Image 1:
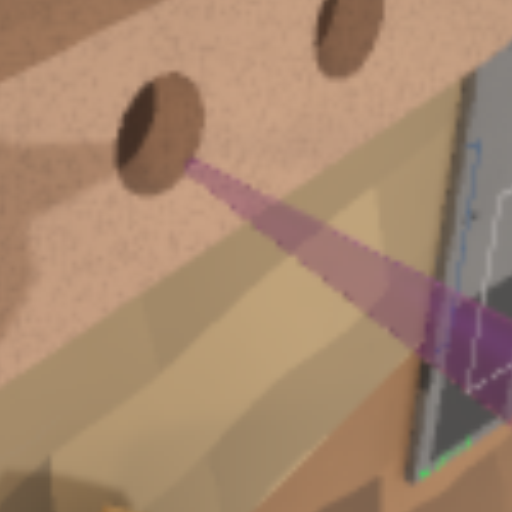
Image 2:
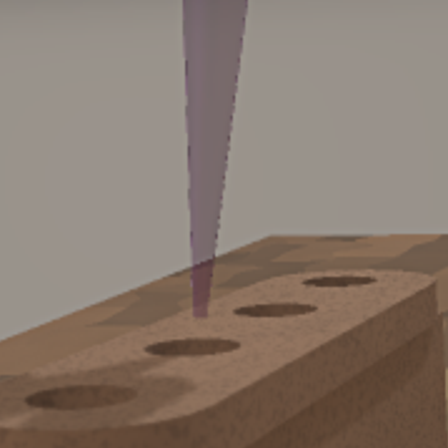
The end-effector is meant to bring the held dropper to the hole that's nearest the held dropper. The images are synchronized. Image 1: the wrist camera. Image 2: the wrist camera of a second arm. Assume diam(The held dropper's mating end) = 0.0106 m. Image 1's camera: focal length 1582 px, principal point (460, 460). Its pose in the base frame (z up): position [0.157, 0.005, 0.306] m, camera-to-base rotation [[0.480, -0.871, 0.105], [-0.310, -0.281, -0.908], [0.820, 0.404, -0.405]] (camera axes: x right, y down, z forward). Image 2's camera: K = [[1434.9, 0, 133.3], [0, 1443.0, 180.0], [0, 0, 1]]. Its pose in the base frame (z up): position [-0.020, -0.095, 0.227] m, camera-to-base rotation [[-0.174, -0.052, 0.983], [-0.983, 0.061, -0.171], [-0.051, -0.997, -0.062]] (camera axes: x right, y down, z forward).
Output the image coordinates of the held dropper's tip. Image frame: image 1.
(189, 165)
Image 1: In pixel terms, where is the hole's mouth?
(160, 135)
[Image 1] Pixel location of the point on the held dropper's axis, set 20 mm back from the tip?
(319, 248)
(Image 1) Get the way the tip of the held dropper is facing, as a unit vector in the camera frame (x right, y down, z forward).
[-0.78, -0.52, 0.35]
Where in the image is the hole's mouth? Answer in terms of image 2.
(192, 347)
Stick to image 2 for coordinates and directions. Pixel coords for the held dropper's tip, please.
(200, 316)
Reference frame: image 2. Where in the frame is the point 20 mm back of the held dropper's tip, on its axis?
(206, 185)
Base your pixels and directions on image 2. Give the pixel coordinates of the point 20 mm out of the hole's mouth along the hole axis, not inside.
(185, 215)
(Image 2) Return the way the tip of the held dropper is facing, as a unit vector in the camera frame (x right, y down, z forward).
[-0.04, 0.99, 0.17]
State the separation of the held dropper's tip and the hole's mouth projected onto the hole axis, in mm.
5
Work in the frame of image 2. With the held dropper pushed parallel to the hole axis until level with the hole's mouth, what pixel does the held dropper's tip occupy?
(201, 348)
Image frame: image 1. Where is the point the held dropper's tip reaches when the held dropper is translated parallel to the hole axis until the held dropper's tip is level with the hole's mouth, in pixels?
(158, 151)
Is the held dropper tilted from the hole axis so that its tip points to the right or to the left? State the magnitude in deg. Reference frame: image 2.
5 degrees left
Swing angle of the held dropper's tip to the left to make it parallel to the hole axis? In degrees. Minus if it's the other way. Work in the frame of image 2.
-5
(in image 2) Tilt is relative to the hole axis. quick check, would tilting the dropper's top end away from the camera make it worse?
no
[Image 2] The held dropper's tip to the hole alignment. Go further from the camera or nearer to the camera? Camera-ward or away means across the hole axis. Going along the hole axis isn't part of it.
further
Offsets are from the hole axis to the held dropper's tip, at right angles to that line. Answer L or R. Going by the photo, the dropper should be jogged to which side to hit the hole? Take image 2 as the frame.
L
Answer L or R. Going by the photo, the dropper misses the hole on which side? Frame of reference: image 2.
R
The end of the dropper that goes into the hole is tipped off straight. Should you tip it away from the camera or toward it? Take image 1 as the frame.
away
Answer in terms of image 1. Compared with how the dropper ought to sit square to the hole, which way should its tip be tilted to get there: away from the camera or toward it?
Away from the camera
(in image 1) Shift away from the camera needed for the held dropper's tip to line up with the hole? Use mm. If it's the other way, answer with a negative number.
-1
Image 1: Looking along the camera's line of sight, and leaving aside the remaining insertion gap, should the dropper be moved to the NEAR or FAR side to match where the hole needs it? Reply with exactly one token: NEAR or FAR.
NEAR
